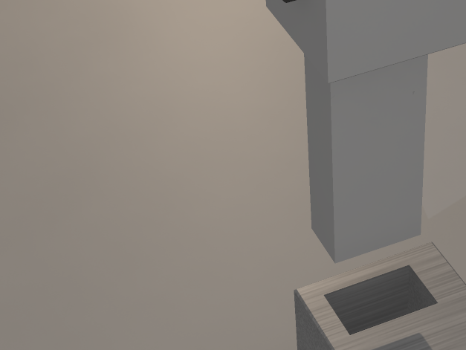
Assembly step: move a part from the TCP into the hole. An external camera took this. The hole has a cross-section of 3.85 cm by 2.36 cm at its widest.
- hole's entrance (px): [380, 299]
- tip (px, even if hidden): [365, 233]
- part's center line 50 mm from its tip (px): [365, 133]
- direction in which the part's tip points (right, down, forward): [0.07, 0.76, 0.65]
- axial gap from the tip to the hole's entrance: 23.3 mm
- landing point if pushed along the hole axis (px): [365, 275]
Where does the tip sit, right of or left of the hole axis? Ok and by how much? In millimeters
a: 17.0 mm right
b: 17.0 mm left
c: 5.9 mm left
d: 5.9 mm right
c
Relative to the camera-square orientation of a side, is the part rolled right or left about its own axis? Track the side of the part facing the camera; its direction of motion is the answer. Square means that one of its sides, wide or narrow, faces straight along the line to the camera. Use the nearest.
right
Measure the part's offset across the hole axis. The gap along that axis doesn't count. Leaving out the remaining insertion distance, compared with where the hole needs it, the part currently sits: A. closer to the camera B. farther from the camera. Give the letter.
B
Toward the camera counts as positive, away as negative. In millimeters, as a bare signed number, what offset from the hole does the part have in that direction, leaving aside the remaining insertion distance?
-12.8
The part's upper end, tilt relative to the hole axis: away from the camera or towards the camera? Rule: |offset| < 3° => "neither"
neither
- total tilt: 0°
